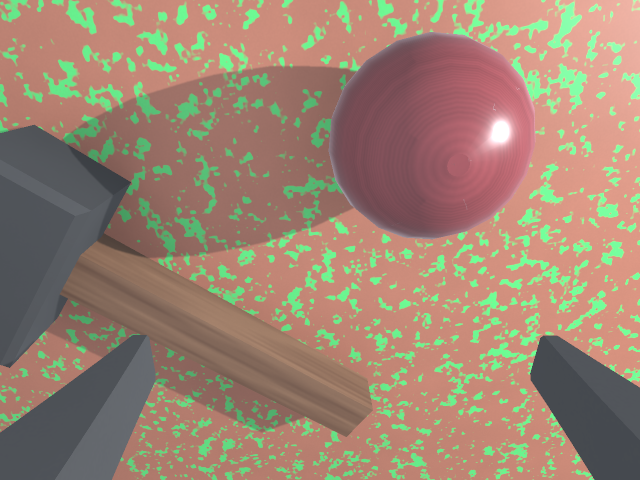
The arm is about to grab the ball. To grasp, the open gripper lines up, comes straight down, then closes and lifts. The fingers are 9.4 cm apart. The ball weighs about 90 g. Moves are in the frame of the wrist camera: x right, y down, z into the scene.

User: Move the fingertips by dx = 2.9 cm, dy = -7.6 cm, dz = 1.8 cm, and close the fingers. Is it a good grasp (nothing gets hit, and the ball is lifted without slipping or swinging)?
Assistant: No.

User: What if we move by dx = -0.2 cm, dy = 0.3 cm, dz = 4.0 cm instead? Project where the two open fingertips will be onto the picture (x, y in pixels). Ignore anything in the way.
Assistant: (193, 331) and (469, 332)
